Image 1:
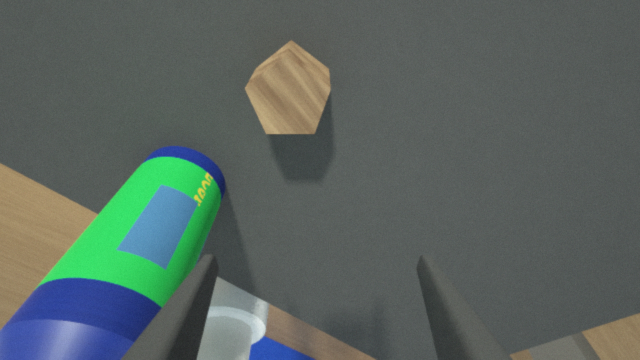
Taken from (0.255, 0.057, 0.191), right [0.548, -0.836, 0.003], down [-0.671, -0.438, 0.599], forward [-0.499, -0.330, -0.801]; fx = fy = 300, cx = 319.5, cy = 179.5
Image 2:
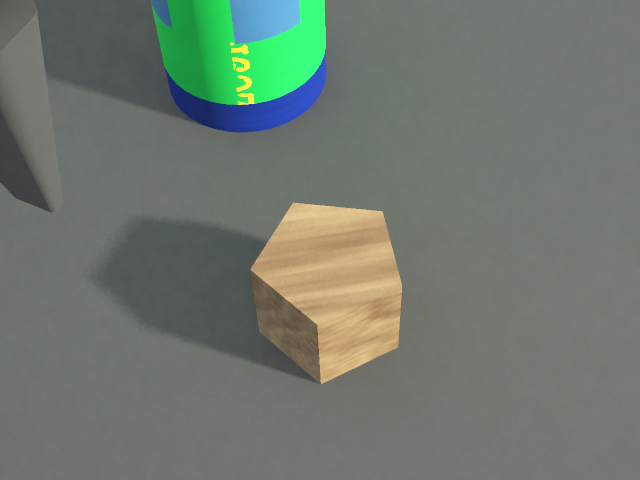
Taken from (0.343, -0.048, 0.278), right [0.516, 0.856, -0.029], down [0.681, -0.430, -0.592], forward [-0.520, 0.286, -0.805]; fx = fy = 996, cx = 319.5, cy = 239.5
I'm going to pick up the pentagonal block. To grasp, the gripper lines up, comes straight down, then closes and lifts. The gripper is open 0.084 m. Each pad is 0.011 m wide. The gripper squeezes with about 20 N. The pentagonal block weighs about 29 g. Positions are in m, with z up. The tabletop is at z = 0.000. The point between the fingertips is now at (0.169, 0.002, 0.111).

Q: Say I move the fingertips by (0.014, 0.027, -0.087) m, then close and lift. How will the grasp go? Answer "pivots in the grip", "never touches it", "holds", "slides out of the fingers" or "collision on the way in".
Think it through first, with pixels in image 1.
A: Open fingertips: (222, 115) and (363, 115)
Their height above the table: 0.024 m
Way in: clear.
The fingers overlap it by 0.011 m from their tips.
Width at the pads: 0.035 m
Once gripped, the pads press on it about 20° from head-on.
Weight: about 29 g
Center of mass: (290, 90), 0.013 m horizontally from the middle of where it's gripped
The pads can hold that.
Answer: holds

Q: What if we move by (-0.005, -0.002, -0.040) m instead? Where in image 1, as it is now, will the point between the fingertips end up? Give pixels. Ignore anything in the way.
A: (317, 206)

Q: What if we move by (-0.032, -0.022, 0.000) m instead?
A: (319, 311)
